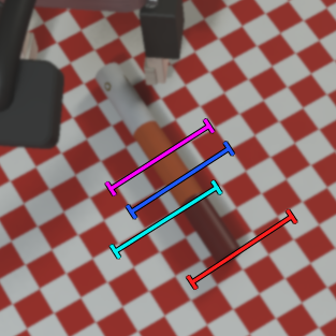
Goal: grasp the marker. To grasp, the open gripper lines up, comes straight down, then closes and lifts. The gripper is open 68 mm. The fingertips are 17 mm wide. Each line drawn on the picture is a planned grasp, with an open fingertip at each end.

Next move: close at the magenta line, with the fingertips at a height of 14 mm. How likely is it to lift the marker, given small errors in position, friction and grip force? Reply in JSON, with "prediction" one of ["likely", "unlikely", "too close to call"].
{"prediction": "unlikely"}
